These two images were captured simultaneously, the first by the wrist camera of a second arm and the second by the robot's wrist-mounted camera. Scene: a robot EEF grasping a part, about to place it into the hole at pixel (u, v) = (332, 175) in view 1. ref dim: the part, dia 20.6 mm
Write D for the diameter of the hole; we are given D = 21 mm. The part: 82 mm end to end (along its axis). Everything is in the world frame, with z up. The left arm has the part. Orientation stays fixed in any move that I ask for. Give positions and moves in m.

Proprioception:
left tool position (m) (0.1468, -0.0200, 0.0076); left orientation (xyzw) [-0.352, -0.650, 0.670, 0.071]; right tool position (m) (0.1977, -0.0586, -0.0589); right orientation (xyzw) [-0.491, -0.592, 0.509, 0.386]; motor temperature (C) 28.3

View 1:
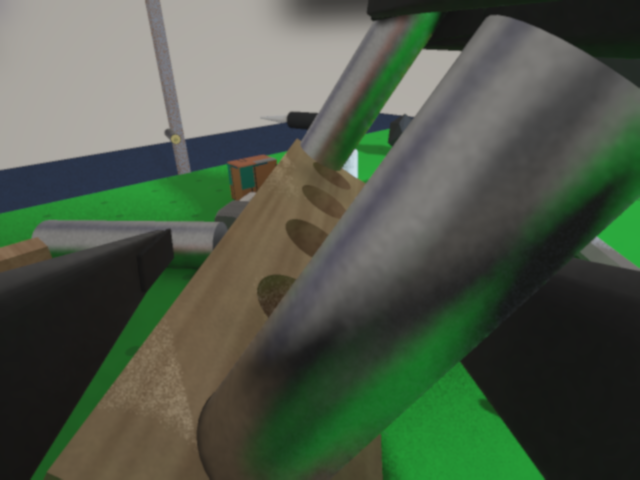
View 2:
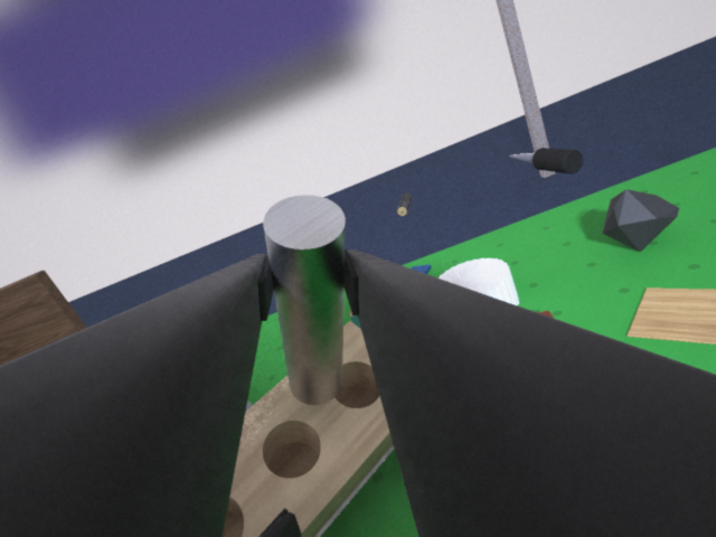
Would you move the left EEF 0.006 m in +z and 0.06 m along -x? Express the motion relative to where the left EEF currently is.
(-0.0600, 0.0000, 0.0060)
